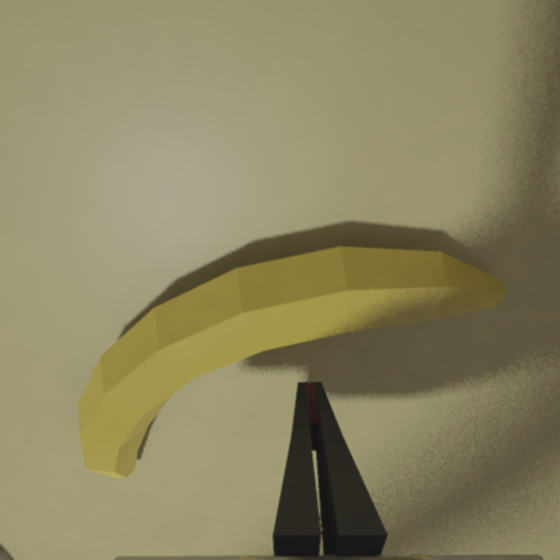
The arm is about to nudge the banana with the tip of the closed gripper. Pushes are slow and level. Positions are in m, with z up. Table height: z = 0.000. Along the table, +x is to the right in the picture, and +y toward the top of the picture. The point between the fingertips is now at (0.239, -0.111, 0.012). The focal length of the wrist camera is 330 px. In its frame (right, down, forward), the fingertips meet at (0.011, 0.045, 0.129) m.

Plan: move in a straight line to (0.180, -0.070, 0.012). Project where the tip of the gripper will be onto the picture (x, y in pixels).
(133, 310)

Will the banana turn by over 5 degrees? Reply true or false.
true
